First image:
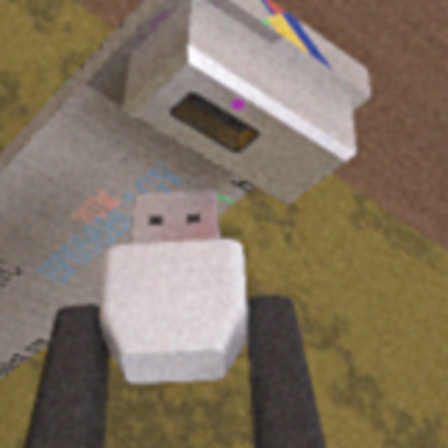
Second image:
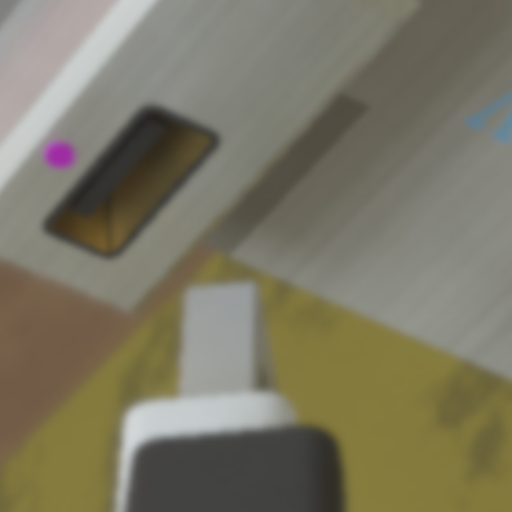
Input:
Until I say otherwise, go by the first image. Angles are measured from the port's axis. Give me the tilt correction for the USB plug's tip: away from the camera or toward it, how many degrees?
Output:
Toward the camera, 4°

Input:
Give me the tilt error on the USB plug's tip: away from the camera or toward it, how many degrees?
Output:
Away from the camera, 4°

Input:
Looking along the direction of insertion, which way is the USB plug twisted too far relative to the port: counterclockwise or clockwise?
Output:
counterclockwise

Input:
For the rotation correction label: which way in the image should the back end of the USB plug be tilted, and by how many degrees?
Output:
Left, 3°

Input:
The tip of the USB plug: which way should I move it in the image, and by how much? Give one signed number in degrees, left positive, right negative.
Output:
-3°

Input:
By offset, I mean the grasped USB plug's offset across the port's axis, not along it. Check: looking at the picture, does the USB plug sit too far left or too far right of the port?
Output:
Too far left

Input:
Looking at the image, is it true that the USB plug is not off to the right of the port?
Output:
Yes

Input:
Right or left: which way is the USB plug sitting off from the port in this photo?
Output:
left

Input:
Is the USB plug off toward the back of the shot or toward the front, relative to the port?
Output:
Toward the back

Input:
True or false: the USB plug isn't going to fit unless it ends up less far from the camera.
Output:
True

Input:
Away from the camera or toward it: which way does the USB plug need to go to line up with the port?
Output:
toward
